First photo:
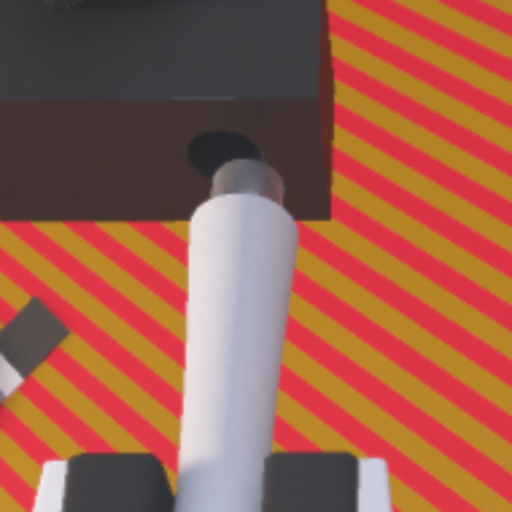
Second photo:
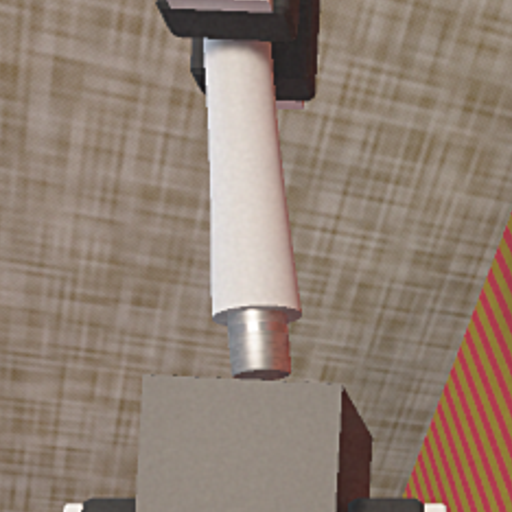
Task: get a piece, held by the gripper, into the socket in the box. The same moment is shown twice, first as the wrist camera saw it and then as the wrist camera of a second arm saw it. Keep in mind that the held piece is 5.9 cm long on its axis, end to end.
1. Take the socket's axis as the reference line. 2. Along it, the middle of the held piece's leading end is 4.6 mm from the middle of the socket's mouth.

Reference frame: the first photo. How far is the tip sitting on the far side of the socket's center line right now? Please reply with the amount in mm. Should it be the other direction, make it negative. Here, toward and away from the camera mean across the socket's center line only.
-2.5
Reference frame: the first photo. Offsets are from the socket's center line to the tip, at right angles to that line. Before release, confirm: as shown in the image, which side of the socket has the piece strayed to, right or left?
Right
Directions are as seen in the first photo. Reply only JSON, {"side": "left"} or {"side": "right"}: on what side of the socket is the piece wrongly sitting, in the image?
{"side": "right"}
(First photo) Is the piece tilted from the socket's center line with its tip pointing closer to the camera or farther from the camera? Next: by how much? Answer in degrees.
farther, 7°
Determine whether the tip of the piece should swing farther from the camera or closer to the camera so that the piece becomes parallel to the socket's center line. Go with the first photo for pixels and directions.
closer
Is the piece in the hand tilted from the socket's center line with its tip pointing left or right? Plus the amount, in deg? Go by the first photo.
right, 1°
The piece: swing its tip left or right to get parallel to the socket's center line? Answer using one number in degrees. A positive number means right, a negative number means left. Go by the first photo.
-1
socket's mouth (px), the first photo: (225, 158)
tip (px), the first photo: (248, 184)
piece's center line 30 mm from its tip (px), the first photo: (223, 477)
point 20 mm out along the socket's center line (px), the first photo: (211, 355)
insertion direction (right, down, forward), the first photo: [-0.01, -0.90, 0.43]
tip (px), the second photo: (261, 375)
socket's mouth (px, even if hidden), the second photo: (277, 420)
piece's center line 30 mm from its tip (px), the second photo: (239, 68)
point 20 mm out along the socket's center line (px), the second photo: (288, 210)
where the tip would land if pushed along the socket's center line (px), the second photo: (259, 423)
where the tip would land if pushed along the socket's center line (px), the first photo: (251, 140)
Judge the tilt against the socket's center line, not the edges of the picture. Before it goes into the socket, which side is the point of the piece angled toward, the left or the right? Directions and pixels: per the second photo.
It's angled toward the right.
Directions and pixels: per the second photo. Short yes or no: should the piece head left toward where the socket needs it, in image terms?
No
